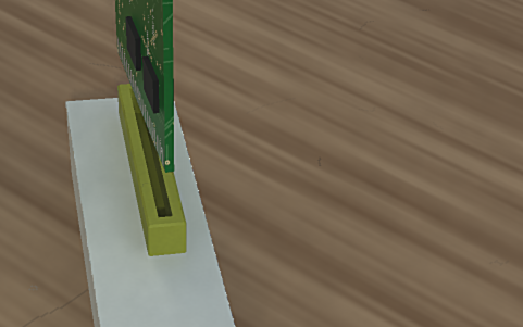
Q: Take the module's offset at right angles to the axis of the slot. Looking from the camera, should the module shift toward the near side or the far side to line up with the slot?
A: Near side
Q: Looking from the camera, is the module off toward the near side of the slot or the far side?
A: Far side
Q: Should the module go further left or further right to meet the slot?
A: right
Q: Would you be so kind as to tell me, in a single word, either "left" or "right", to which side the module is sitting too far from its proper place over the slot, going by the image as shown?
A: left
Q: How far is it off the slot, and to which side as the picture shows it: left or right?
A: 0.8 mm to the left
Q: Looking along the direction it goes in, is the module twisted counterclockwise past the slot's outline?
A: Yes.
